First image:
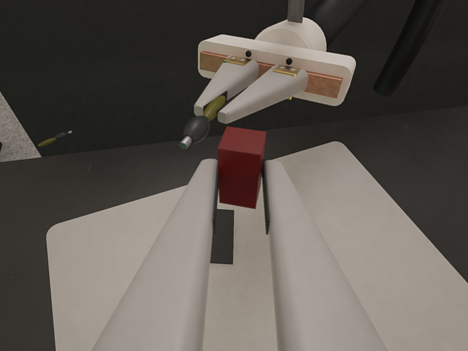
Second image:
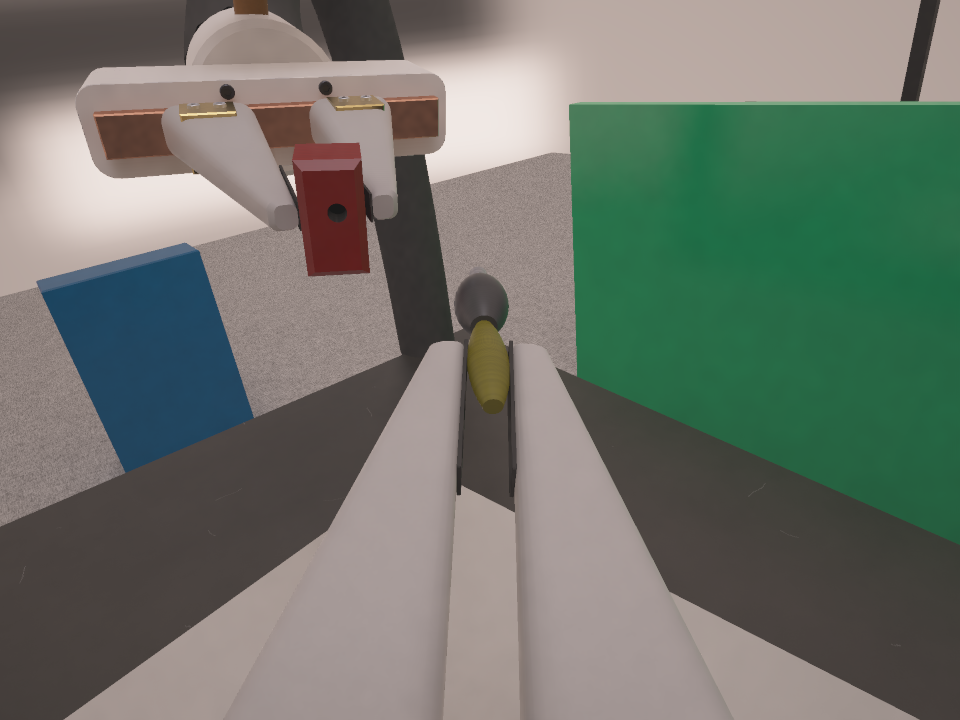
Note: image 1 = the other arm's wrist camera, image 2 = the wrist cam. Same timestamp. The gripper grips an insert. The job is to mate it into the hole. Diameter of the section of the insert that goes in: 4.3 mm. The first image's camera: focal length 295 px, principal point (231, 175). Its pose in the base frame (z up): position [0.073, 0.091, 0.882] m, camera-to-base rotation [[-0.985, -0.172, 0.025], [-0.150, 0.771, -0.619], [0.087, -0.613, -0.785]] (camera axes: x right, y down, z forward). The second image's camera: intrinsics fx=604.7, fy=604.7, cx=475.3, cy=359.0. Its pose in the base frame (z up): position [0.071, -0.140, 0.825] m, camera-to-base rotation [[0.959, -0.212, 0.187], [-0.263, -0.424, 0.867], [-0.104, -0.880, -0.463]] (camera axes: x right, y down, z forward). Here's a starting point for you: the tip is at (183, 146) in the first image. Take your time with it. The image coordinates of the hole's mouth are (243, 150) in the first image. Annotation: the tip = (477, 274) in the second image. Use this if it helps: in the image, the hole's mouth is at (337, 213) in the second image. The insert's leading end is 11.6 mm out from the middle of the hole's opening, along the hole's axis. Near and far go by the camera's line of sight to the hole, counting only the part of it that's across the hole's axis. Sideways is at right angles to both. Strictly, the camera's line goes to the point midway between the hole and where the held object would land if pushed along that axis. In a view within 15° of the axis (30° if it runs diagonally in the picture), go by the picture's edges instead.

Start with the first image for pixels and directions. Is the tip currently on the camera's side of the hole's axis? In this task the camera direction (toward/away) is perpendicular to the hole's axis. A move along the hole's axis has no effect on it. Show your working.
The first image: tip at (183, 146), hole at (243, 150)
The second image: tip at (477, 274), hole at (337, 213)
Let g be the gap along the axis, d the offset away from the first image's camera, and s the offset to the right in the first image
s ≈ -25.2 mm
In the first image it looks -6.9 mm out along the axis: 0.64 g - 0.76 d - 0.13 s = -6.9
In the second image it looks 13.0 mm out along the axis: 0.34 g + 0.85 d + 0.41 s = 13.0
Solving: g = 11.3 mm, d = 22.9 mm
=> No
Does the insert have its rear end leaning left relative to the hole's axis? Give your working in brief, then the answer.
Tip at (183, 146)
50 mm back along its center line: (222, 98)
If it were straight, that would be at (210, 96)
The difference has a component of 11.3 px right
At about 1.67 px/mm, that's 11.3 / 1.67 = 6.8 mm
Its rear end leans asin(6.8 / 50) = 8° that way, so its tip points left
=> No
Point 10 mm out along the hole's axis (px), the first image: (247, 136)
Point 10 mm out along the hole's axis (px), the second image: (337, 229)
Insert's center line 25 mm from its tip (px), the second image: (484, 327)
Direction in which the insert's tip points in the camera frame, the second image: [-0.05, -0.56, 0.83]
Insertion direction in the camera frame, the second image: [-0.19, -0.55, 0.81]
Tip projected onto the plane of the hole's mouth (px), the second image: (469, 254)
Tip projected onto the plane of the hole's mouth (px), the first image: (174, 161)
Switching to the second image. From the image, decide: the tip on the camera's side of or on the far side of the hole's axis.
Far side
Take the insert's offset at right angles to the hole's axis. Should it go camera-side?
Yes.
